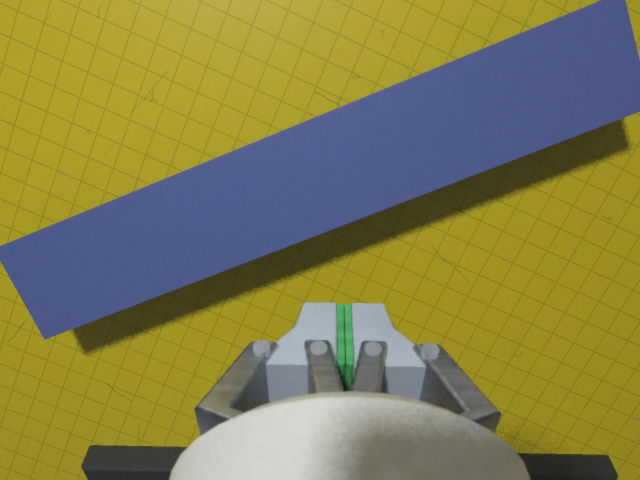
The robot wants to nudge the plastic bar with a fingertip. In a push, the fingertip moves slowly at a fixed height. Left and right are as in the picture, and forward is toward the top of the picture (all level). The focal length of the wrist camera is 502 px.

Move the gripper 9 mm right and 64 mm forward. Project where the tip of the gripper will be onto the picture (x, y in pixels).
[378, 110]

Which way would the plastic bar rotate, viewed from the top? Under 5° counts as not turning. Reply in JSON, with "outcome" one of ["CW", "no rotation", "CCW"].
{"outcome": "CCW"}
